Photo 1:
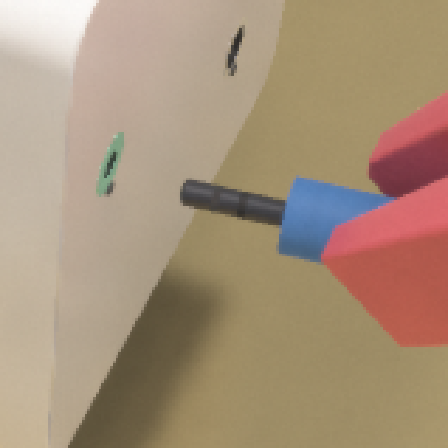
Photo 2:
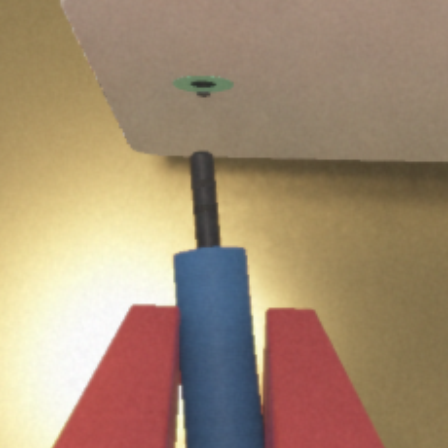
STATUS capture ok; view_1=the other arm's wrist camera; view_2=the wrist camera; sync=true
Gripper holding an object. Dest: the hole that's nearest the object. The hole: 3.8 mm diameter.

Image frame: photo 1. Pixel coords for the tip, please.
(182, 191)

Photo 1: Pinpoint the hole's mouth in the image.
(110, 164)

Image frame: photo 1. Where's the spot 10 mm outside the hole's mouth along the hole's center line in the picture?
(181, 189)

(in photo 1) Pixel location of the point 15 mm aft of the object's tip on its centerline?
(295, 217)

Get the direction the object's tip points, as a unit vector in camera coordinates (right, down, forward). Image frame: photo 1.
[-0.95, -0.23, 0.23]

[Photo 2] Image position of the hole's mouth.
(203, 84)

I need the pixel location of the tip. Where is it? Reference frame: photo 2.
(200, 153)

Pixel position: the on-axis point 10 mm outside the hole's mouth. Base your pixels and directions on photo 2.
(201, 151)

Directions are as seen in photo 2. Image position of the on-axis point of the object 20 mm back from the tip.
(212, 298)

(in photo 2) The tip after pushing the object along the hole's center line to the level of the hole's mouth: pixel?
(202, 84)

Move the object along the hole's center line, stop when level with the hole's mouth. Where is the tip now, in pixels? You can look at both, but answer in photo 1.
(110, 165)

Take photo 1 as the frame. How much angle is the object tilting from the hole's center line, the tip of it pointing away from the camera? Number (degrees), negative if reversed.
-1

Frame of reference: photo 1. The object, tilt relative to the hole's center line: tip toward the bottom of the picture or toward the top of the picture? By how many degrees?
7° down

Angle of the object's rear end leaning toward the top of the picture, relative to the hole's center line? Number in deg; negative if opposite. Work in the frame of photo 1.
7
